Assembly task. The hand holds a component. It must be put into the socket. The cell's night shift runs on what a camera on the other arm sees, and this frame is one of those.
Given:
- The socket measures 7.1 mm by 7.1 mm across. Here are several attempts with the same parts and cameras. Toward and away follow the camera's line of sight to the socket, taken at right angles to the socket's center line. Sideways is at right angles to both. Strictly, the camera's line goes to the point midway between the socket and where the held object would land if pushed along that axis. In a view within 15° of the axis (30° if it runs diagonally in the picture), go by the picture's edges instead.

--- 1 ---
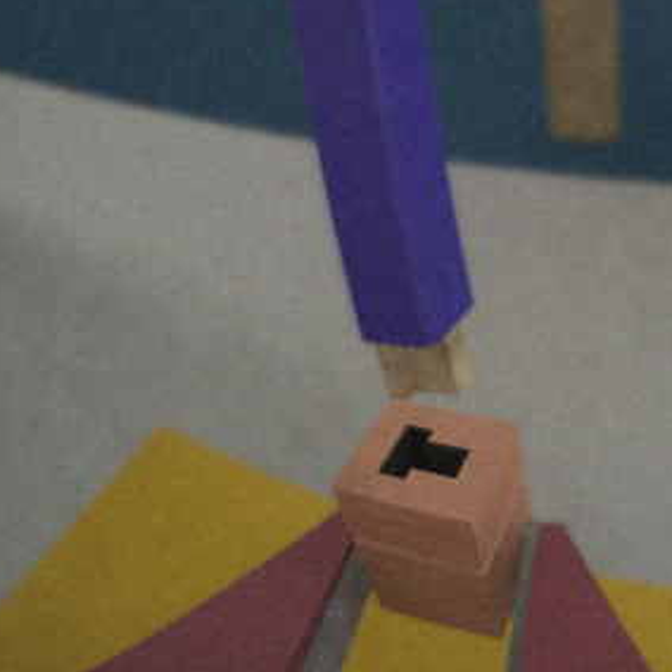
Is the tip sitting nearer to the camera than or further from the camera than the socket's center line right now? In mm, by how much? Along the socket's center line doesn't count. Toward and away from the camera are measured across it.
1.2 mm nearer
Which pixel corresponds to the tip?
[435, 385]
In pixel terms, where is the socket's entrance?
[427, 456]
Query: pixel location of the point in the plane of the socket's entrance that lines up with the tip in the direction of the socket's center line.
[451, 460]

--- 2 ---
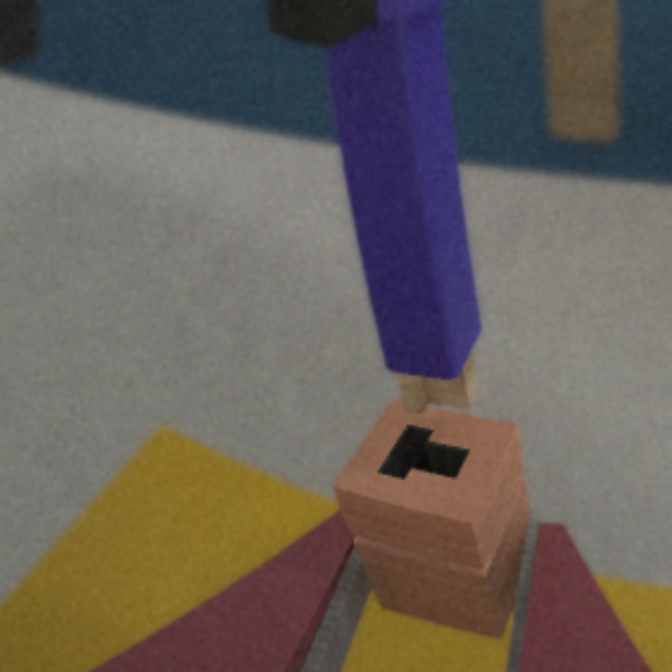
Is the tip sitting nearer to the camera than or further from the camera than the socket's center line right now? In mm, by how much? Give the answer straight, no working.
4.9 mm further
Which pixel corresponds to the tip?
[445, 397]
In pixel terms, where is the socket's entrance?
[427, 456]
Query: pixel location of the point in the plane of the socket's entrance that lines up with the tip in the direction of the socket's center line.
[450, 419]

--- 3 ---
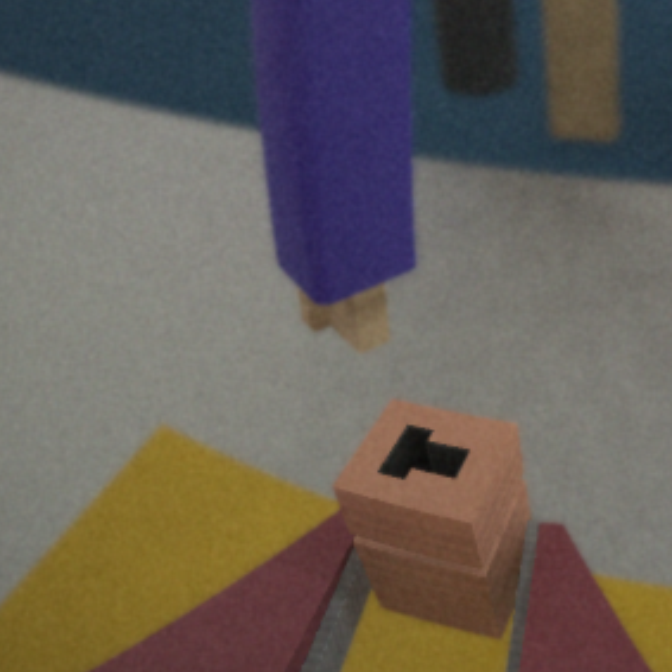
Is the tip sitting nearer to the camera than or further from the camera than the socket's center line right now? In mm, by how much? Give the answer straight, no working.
2.8 mm nearer
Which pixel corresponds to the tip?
[353, 329]
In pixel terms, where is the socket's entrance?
[427, 456]
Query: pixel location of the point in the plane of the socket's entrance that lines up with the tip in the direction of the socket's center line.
[394, 482]

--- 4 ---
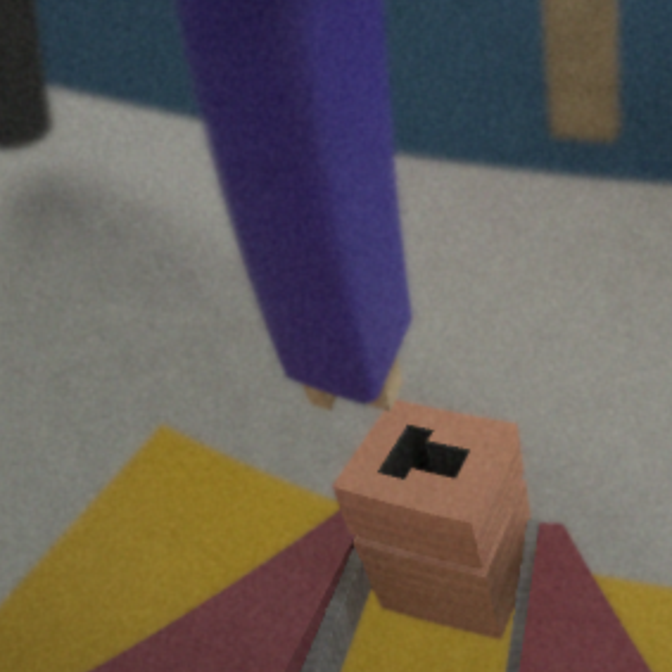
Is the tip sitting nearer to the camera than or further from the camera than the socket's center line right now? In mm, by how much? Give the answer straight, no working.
6.4 mm nearer
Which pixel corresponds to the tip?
[360, 387]
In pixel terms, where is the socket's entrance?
[427, 456]
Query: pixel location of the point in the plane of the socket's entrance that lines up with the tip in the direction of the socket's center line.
[395, 510]

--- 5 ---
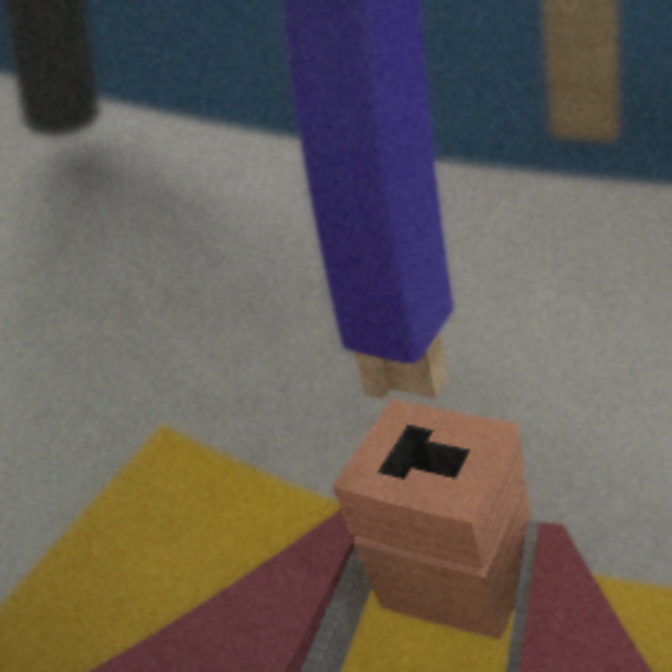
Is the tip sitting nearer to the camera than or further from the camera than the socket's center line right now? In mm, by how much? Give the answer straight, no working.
0.0 mm
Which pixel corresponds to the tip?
[410, 382]
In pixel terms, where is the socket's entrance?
[427, 456]
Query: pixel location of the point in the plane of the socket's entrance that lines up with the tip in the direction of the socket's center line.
[427, 456]

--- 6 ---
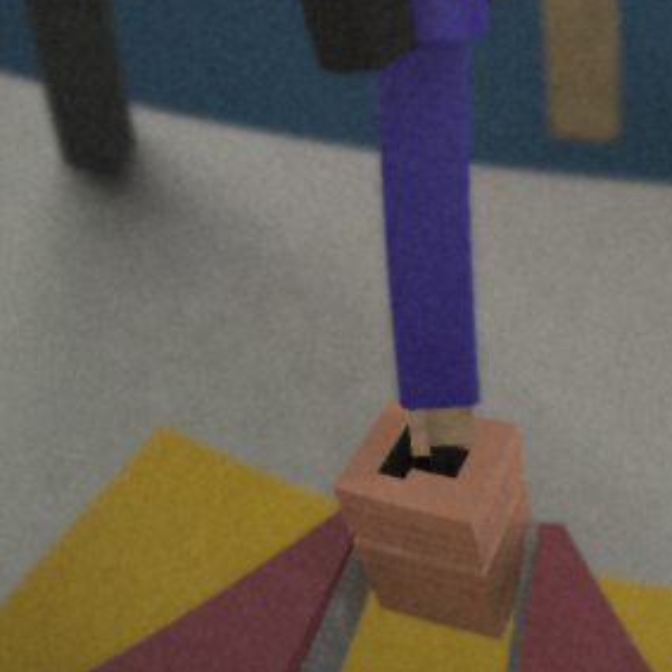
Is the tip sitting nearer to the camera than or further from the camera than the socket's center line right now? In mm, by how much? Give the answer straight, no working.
1.7 mm further
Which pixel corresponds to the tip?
[441, 437]
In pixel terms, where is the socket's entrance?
[427, 456]
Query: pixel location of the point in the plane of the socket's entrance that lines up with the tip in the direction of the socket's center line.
[442, 441]
